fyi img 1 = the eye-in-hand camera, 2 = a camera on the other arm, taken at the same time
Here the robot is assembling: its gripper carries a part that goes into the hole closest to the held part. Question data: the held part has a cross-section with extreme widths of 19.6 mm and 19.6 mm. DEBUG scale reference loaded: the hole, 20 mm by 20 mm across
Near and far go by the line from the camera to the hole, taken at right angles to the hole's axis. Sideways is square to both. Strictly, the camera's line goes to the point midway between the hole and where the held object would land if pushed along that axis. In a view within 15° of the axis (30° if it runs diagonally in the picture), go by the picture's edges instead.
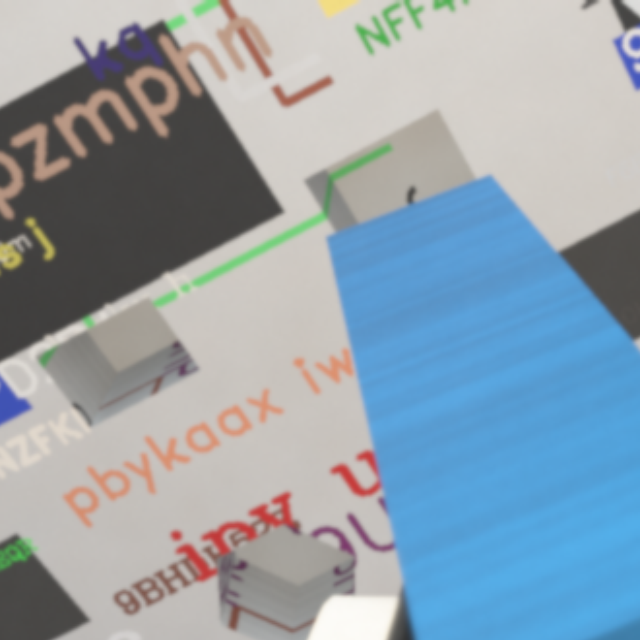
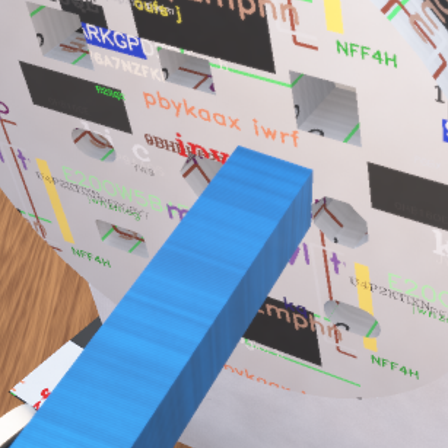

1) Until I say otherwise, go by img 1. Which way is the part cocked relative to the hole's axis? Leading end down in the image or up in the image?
down
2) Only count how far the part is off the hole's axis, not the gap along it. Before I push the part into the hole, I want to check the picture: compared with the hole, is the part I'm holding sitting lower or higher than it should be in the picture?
lower
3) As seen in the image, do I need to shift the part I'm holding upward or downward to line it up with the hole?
upward
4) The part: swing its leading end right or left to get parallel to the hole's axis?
right
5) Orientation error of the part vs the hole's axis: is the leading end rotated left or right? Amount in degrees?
left, 6°
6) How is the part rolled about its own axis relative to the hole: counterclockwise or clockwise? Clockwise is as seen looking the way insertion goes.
clockwise
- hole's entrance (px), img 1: [409, 211]
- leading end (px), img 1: [440, 284]
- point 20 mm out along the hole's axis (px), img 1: [411, 254]
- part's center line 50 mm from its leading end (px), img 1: [519, 445]
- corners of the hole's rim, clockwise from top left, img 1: [303, 180], [437, 108], [510, 240], [381, 307]
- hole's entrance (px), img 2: [325, 109]
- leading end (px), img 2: [275, 186]
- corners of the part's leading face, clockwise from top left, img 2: [238, 145], [313, 169], [311, 225], [239, 201]
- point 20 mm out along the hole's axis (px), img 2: [285, 154]
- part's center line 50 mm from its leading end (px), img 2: [170, 339]
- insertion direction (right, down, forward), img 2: [0.42, -0.57, 0.70]
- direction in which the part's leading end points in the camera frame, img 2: [0.32, -0.60, 0.73]
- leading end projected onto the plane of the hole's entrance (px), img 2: [334, 118]
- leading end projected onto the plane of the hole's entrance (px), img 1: [433, 217]
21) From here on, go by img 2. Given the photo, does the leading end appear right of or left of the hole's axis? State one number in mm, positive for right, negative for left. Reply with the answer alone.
3.3
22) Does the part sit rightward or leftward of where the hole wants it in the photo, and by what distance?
Rightward, 3.3 mm
